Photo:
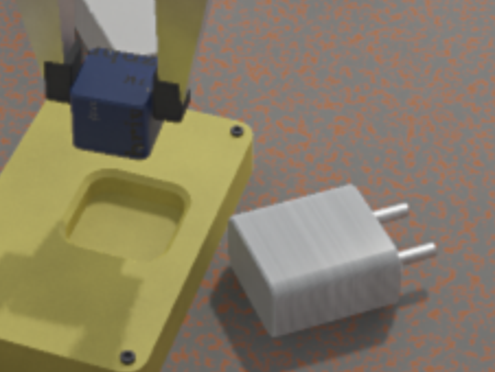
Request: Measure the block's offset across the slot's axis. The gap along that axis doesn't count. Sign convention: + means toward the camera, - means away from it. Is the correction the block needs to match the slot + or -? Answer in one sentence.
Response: The correction is +.

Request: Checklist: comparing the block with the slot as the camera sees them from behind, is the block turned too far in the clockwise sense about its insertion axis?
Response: No

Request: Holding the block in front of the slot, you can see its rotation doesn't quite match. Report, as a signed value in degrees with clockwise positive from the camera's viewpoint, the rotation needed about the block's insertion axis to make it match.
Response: +4 degrees
